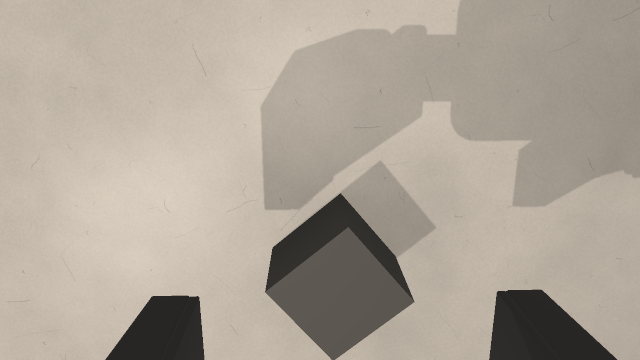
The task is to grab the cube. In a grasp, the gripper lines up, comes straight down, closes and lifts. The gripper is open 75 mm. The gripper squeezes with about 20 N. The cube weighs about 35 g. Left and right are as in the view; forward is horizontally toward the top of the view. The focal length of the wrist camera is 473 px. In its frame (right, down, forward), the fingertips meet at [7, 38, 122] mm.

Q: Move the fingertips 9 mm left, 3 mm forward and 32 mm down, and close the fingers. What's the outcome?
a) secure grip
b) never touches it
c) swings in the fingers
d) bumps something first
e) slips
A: a

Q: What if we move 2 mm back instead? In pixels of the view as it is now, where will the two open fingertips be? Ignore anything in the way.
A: [203, 337] and [491, 332]
